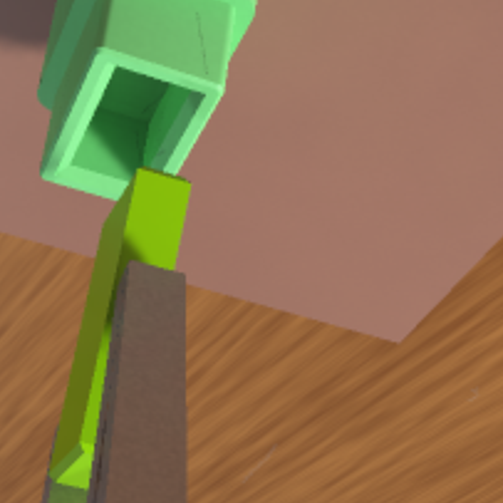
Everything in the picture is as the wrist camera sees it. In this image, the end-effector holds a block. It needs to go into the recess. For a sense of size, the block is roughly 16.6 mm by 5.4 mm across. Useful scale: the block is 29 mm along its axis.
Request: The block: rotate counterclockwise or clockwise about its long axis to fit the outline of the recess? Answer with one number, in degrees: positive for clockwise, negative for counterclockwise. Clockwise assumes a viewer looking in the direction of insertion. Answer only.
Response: 1
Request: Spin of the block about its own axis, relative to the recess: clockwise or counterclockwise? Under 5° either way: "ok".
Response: ok
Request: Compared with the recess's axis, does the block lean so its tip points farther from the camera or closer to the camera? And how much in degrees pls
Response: Closer, 12°
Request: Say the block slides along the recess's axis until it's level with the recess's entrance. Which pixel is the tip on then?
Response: [158, 123]
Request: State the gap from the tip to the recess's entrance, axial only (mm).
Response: 9.5 mm
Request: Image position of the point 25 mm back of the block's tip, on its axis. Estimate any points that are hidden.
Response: [97, 432]
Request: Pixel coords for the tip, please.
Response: [146, 198]
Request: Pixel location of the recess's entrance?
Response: [126, 136]
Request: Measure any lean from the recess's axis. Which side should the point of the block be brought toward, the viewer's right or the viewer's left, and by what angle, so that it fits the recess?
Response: The viewer's left, 2°
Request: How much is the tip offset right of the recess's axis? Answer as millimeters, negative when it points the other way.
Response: 3.0
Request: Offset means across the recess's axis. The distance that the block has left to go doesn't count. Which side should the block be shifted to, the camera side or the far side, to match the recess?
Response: The far side, 3.4 mm.
